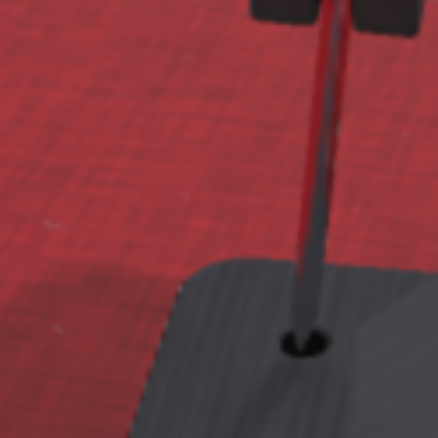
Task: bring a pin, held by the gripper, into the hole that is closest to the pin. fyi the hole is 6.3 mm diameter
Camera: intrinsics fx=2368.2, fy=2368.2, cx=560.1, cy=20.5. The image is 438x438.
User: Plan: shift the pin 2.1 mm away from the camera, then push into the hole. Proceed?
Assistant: Not yet. Tilt the pin's back end 6° left and 3° toward the camera, pivoting on its tip. Then make that move, and slide it straight in.
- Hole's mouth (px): (304, 340)
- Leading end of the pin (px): (300, 349)
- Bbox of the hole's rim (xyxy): [279, 325, 328, 355]
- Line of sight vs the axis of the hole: 51°
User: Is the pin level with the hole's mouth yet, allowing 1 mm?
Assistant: Yes
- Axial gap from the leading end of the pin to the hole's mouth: 0.2 mm
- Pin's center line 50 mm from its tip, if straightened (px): (294, 21)
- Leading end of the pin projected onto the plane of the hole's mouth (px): (300, 350)
